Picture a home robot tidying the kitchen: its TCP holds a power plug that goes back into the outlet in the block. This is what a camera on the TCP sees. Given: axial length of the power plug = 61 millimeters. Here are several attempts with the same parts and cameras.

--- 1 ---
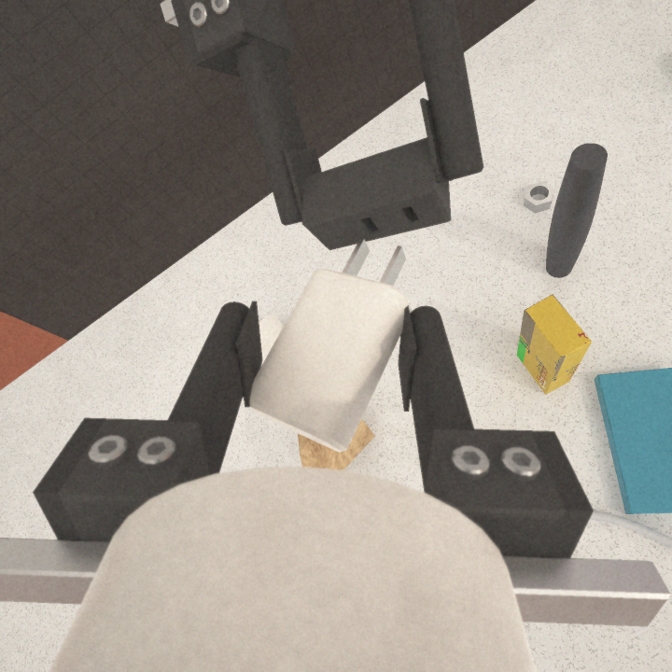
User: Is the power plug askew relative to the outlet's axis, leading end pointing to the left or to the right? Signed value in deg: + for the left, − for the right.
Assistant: -24
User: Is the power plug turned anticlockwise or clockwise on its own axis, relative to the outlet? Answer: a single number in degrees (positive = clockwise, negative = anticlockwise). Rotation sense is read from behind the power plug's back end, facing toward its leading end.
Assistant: 7
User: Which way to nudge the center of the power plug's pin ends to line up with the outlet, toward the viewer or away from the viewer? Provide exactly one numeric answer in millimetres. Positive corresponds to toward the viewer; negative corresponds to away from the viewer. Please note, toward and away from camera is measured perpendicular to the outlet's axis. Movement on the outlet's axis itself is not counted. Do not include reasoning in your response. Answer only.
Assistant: 6.8
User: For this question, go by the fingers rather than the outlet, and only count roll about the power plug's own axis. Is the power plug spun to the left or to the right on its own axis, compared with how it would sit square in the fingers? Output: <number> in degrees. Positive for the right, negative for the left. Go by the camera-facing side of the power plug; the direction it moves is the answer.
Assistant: -20
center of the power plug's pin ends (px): (383, 247)
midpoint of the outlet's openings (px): (389, 220)
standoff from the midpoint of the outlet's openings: 5.0 mm

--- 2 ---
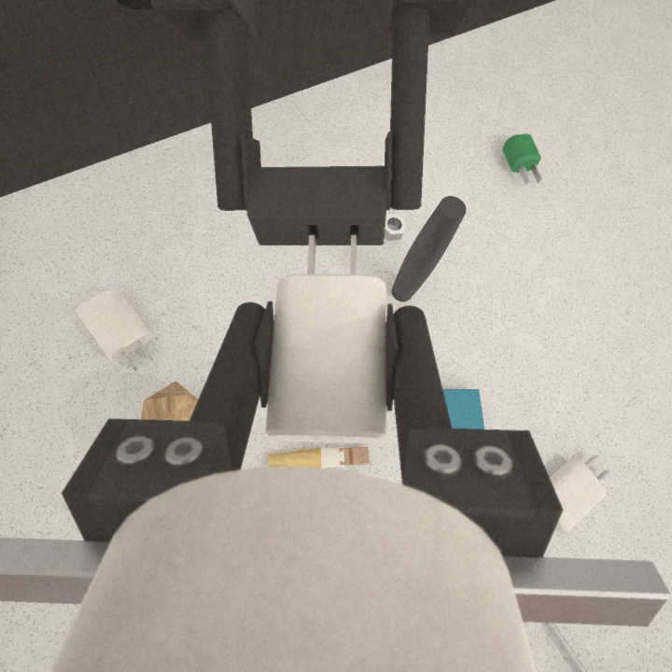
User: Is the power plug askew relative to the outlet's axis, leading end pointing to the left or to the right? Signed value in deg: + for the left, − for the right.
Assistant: 0
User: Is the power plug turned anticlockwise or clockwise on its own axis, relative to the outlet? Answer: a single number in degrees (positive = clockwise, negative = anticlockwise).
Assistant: 0
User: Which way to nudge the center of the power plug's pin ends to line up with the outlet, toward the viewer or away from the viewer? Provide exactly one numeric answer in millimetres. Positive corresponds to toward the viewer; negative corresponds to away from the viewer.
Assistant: 0.0
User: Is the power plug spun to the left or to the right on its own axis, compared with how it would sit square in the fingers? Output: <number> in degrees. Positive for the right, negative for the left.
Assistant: -2
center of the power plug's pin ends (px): (333, 239)
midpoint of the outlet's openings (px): (333, 232)
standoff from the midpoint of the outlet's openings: 2.5 mm

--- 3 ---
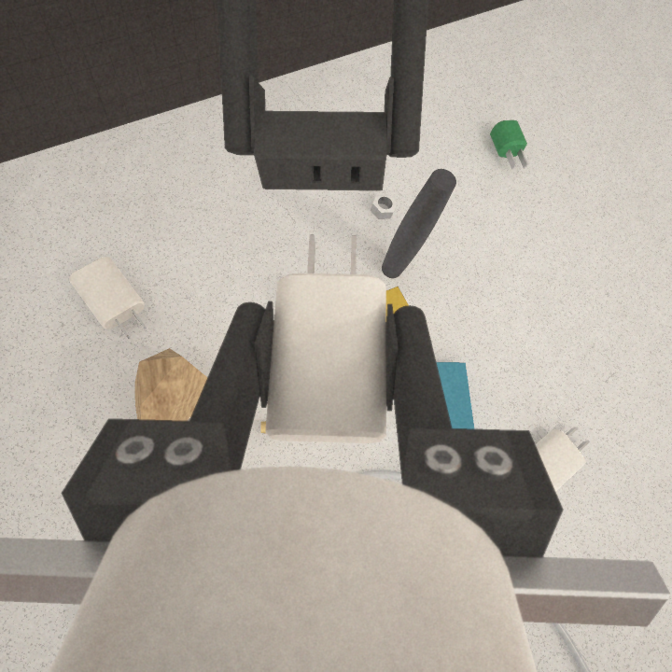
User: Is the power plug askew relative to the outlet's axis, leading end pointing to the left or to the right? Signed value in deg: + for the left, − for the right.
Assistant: 0
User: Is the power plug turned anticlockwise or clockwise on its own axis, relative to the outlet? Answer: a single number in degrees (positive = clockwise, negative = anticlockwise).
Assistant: 0
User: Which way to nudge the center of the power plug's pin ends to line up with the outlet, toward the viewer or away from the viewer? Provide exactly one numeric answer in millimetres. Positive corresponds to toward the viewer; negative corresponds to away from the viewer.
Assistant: 0.0
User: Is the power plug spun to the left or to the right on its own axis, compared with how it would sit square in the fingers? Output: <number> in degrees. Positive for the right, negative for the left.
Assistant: 0
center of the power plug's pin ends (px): (333, 239)
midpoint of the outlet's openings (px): (335, 175)
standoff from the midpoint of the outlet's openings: 23.9 mm

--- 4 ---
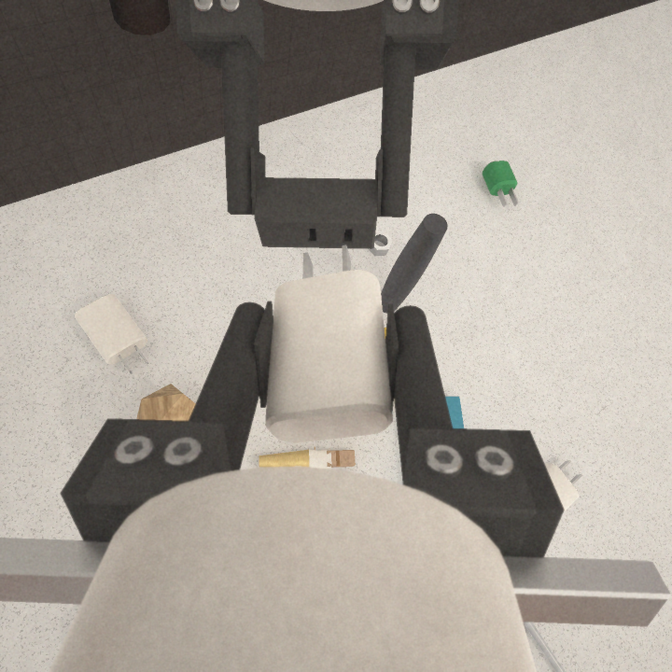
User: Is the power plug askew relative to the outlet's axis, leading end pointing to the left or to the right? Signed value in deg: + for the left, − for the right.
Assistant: 2
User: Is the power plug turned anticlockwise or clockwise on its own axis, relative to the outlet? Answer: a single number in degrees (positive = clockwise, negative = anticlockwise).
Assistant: -13
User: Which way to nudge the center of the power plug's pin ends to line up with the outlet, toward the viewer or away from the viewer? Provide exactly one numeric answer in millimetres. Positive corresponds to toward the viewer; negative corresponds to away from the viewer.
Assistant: -7.8
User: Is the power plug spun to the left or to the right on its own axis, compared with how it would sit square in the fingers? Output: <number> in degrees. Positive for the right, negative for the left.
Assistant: -13
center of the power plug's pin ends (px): (327, 255)
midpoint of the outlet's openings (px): (330, 235)
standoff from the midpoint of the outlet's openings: 12.7 mm

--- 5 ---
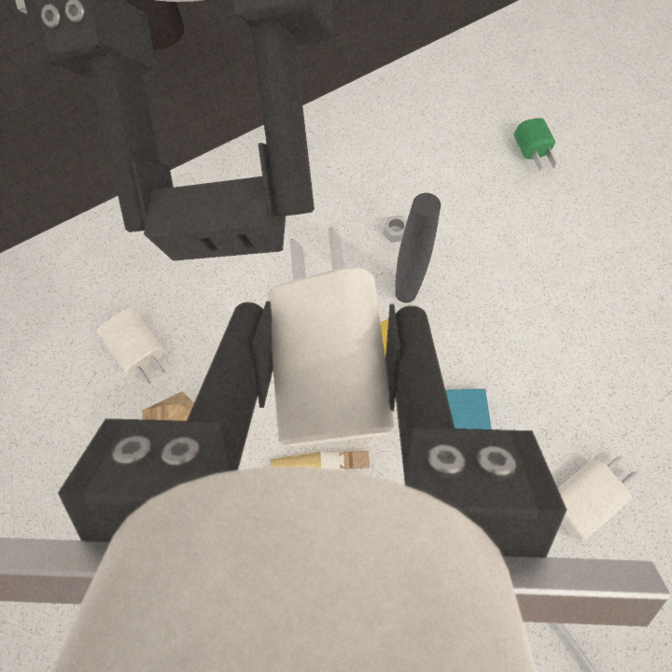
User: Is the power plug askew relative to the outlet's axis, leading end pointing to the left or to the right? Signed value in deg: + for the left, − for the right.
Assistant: 9
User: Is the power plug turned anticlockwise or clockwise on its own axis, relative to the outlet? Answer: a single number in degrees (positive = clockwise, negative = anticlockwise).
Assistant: -9
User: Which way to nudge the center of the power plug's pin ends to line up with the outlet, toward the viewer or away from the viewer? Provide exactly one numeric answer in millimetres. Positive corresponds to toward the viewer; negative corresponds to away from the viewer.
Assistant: -14.4
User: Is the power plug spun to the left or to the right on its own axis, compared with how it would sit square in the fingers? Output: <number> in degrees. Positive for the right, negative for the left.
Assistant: -21
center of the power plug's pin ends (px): (314, 237)
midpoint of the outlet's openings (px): (227, 243)
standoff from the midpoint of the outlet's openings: 2.4 mm

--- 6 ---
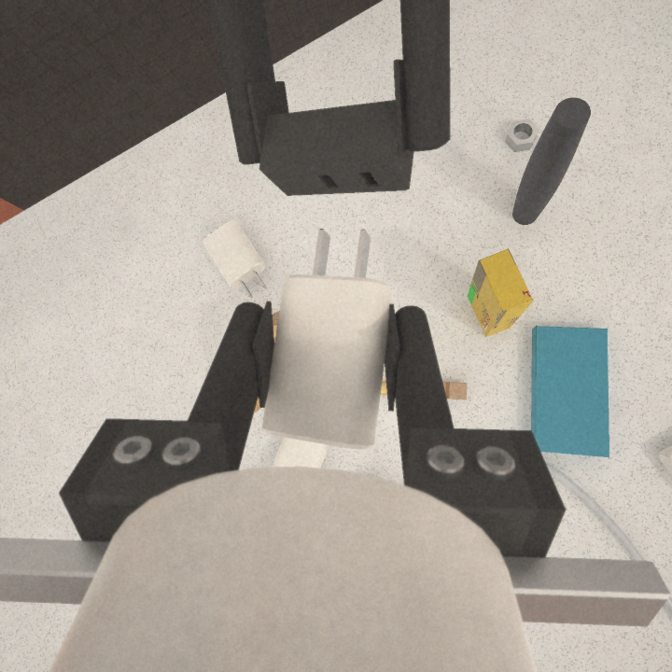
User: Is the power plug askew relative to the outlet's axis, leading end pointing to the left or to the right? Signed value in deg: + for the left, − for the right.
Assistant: 0
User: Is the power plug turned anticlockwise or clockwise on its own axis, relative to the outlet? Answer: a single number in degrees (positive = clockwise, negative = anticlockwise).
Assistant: 4
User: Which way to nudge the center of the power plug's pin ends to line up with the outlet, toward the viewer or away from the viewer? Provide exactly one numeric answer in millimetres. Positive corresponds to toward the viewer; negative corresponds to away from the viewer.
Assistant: 4.0
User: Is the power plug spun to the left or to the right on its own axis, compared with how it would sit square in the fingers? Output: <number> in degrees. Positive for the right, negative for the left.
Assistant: -17
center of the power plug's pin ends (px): (345, 232)
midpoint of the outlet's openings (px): (348, 180)
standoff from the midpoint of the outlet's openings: 14.1 mm

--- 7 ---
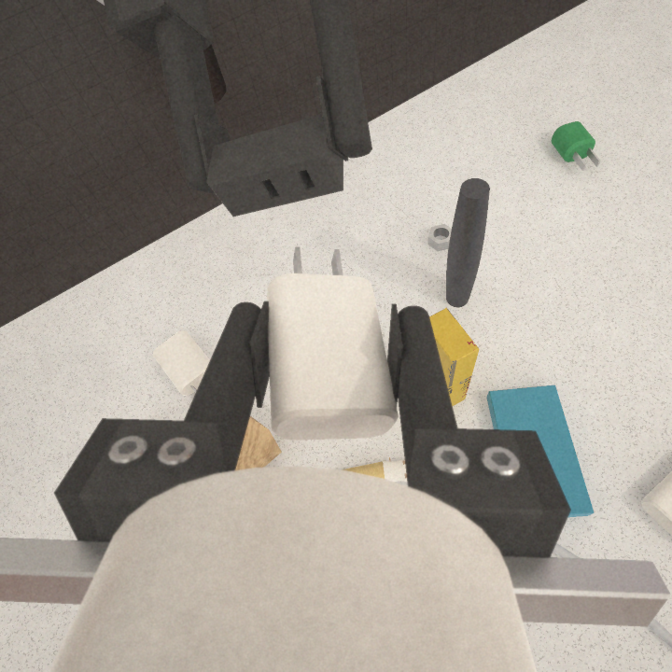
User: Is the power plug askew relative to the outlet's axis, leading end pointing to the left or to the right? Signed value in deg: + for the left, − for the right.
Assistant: 6
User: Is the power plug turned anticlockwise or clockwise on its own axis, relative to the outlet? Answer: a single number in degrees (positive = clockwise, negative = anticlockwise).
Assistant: 30
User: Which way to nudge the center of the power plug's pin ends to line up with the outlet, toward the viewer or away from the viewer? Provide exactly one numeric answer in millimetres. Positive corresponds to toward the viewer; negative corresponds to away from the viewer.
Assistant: 9.4
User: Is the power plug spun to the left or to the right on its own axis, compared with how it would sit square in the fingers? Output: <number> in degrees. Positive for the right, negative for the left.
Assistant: 11
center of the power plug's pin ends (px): (315, 254)
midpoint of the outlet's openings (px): (288, 184)
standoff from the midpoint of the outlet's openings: 19.9 mm

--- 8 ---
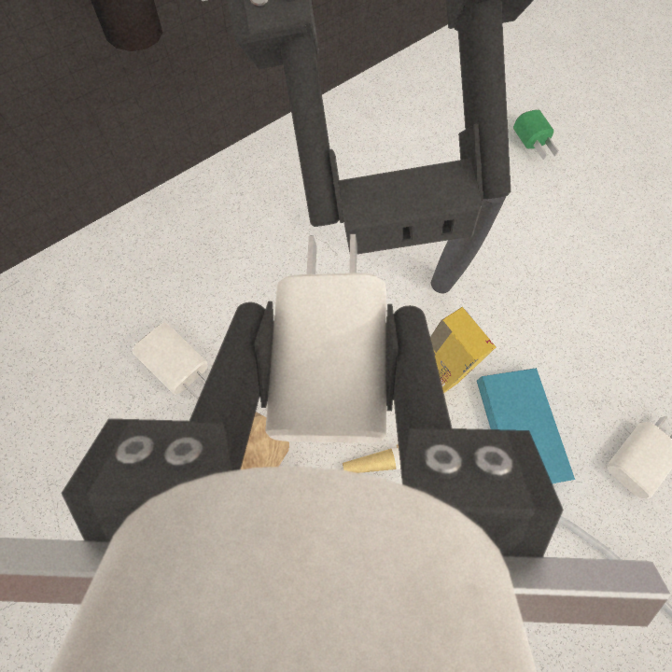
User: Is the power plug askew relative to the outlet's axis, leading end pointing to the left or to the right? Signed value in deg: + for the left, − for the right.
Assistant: -8
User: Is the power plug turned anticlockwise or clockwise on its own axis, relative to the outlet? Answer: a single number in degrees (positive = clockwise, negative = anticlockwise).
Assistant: 0
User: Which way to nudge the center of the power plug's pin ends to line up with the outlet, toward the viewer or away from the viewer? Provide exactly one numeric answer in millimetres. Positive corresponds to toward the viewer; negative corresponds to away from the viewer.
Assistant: -6.9
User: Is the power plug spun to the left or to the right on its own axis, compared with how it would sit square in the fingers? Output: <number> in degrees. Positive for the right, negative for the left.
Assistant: -6
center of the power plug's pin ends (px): (333, 239)
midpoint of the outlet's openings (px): (427, 230)
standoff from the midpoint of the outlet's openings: 1.1 mm
